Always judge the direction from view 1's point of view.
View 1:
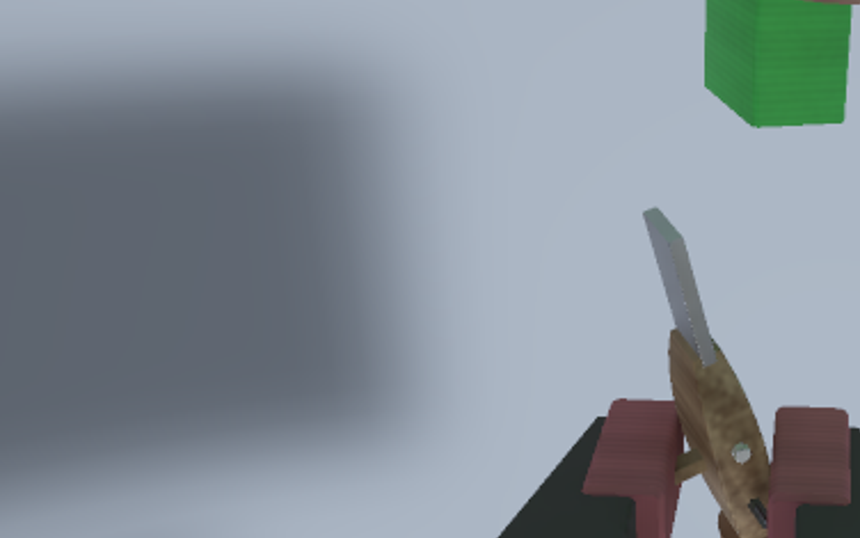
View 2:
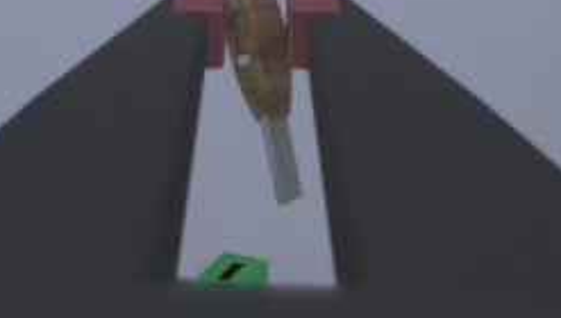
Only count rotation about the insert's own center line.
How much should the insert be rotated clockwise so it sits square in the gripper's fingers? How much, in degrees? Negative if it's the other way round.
28
